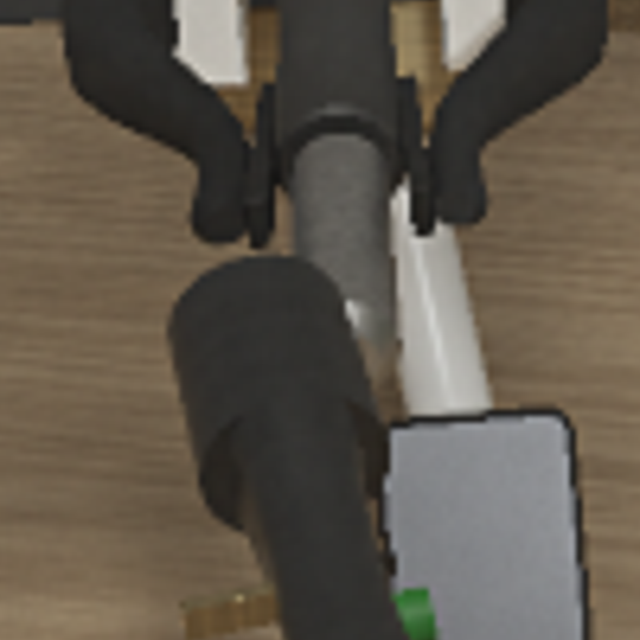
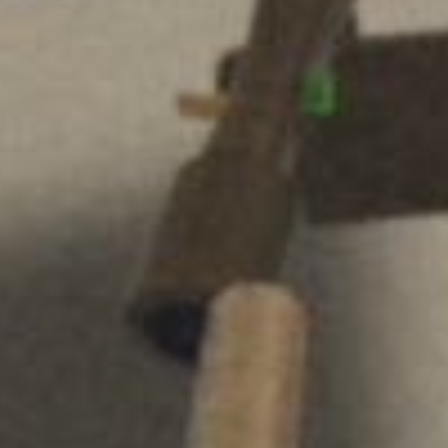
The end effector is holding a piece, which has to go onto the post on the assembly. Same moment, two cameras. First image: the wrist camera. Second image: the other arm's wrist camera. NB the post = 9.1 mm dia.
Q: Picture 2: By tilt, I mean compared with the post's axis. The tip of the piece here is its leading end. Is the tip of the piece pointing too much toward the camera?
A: No
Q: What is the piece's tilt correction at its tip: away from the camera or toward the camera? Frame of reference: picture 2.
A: The tip needs 11° toward the camera.
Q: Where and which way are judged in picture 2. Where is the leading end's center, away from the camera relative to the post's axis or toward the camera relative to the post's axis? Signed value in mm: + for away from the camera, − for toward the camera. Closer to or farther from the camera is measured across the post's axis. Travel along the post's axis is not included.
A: 6.4
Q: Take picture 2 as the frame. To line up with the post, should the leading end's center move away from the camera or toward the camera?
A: Toward
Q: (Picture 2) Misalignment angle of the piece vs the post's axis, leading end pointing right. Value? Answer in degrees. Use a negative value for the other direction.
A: -8
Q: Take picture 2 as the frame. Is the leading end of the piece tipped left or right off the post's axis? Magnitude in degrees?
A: 8 degrees left
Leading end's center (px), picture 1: [257, 323]
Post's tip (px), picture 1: [347, 361]
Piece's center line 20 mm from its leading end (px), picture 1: [302, 490]
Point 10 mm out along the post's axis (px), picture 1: [349, 427]
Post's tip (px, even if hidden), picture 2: [258, 306]
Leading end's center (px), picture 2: [193, 334]
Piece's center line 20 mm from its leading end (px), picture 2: [243, 183]
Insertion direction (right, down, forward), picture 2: [0.00, 0.55, -0.83]
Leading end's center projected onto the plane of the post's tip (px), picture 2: [191, 347]
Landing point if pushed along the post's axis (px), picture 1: [257, 312]
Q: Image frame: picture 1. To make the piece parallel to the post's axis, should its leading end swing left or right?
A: Right
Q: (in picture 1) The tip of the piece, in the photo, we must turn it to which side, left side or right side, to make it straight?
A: right
